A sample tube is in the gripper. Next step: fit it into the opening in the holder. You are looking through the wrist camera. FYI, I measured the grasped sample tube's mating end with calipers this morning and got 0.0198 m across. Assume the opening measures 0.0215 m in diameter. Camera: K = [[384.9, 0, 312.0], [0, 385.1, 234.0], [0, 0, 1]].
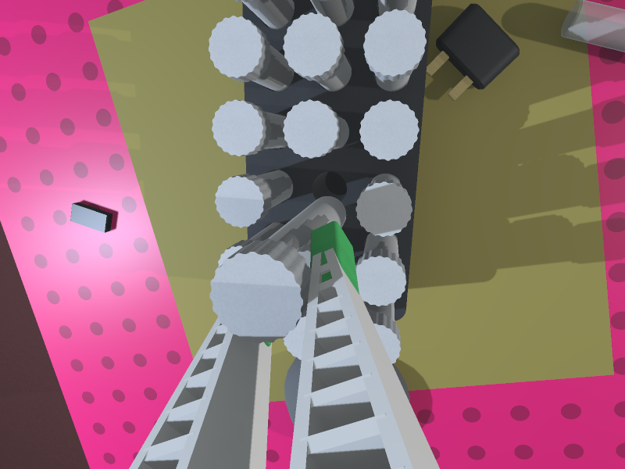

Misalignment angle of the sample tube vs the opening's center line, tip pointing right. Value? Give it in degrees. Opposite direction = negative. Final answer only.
+0.5

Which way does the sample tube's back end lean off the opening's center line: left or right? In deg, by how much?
0.5 degrees left

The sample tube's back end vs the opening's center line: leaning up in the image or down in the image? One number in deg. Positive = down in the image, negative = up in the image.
+0.2

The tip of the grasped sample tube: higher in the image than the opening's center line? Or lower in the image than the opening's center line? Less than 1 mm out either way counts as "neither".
lower

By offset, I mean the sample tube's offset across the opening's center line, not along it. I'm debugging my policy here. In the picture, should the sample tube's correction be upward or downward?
Upward
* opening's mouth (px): (329, 189)
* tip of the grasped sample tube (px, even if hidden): (328, 214)
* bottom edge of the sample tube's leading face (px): (327, 230)
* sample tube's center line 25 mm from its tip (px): (319, 224)
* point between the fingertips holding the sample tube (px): (294, 257)
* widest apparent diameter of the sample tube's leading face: 33 px
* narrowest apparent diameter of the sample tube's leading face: 32 px
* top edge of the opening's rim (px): (329, 171)
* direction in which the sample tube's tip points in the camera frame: [0.20, -0.24, 0.95]

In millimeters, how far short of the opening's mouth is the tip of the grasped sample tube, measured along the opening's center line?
Hard to tell from nearly end-on: about 30 to 54 mm. A side view would settle it.
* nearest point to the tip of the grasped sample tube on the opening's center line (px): (320, 196)
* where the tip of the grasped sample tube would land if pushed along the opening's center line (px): (336, 204)
